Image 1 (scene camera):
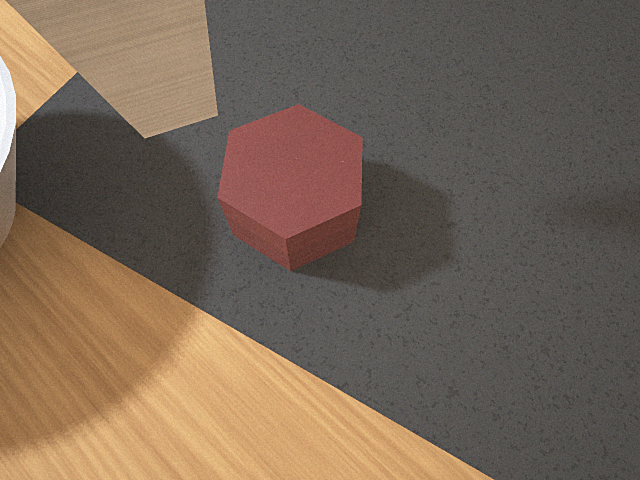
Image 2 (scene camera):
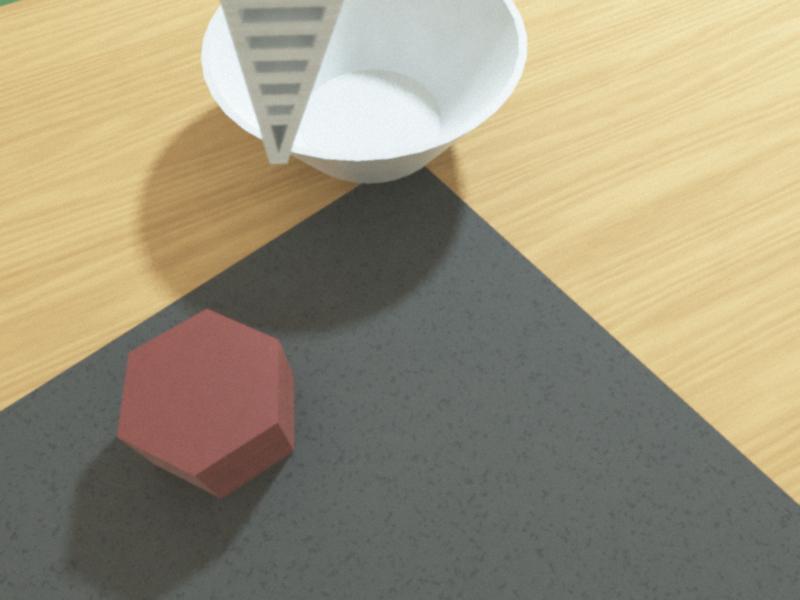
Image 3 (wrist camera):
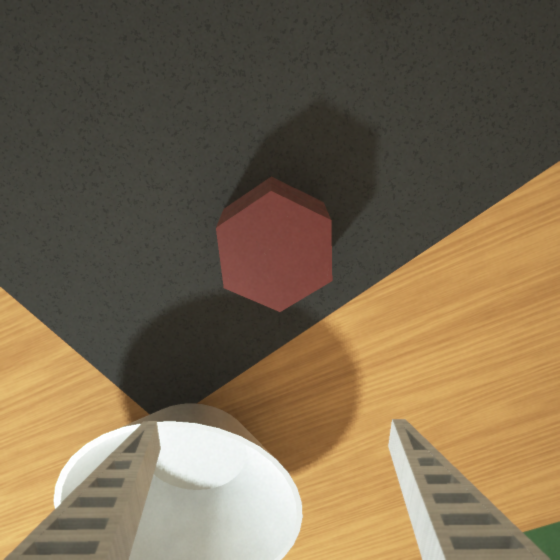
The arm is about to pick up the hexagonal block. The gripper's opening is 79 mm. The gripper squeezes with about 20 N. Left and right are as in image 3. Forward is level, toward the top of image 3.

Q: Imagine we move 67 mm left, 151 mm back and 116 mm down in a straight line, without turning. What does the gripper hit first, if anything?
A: The bowl
